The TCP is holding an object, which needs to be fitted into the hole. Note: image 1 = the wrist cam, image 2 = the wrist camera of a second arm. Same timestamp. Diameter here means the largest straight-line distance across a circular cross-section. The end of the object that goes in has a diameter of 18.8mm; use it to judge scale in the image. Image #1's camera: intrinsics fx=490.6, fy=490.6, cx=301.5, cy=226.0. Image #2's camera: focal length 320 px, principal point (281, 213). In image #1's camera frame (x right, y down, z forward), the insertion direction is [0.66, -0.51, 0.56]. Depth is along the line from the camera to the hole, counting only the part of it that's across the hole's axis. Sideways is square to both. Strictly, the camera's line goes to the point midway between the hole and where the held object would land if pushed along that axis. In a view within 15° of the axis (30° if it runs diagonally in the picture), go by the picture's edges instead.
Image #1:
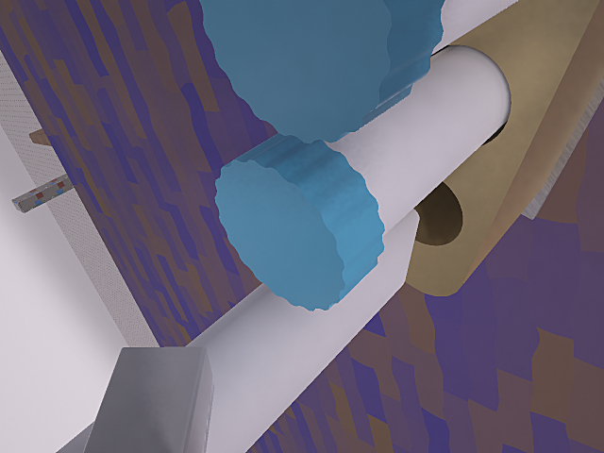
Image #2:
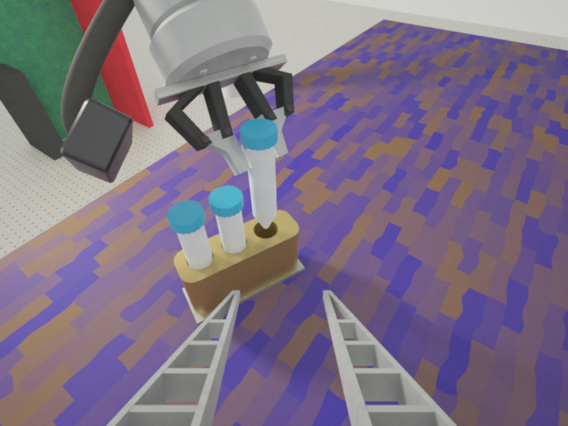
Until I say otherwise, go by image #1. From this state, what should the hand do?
Move the object 0.7 mm down in the image. Then slide it straight in.
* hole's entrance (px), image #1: (421, 208)
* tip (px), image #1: (410, 215)
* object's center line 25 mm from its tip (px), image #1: (343, 277)
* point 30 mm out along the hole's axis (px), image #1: (343, 283)
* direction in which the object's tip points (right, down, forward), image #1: [0.66, -0.51, 0.56]
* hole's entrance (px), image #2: (265, 229)
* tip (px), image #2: (265, 226)
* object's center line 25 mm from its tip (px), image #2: (264, 204)
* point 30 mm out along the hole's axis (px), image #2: (263, 203)
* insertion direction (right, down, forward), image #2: [0.01, 0.70, 0.72]
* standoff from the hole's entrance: 3.9 mm
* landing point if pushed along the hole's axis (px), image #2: (266, 229)
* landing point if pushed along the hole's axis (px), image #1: (419, 207)
